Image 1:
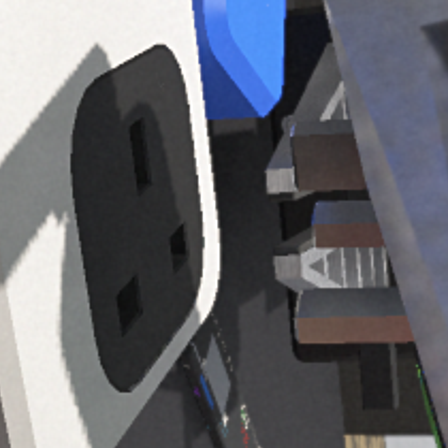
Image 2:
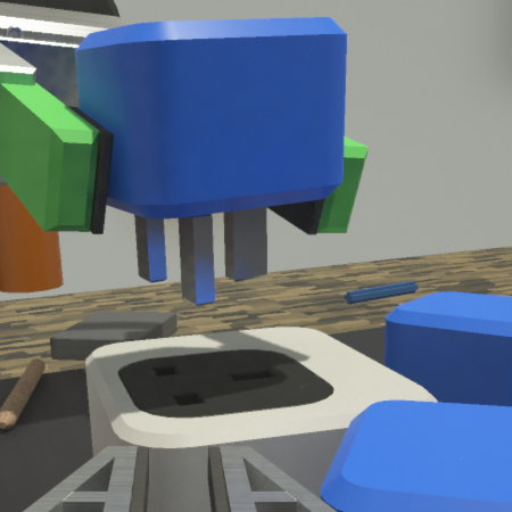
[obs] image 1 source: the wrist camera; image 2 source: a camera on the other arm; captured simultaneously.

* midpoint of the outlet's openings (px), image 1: (147, 209)
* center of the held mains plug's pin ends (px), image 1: (299, 207)
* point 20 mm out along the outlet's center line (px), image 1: (291, 205)
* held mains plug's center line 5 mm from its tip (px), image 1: (337, 206)
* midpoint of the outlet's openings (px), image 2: (219, 378)
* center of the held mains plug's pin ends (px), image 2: (215, 283)
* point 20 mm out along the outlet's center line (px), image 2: (216, 287)
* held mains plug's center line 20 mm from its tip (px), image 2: (212, 185)
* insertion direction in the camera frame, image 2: [0.05, 0.95, 0.30]
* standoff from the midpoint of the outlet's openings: 21.0 mm
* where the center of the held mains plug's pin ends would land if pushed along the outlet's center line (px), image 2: (218, 379)
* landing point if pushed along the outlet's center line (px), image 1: (148, 210)
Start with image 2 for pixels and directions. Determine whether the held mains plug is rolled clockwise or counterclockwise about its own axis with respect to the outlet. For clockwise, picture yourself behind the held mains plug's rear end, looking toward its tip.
counterclockwise
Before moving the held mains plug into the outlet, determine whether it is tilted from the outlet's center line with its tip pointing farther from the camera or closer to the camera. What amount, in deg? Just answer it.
5 degrees farther
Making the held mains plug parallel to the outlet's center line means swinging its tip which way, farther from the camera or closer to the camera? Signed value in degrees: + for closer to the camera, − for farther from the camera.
5
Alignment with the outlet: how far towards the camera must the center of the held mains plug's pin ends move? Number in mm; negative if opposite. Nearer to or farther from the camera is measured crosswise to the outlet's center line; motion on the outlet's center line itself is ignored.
-0.1
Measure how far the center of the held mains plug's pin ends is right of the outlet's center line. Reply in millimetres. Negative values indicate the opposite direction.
-0.2
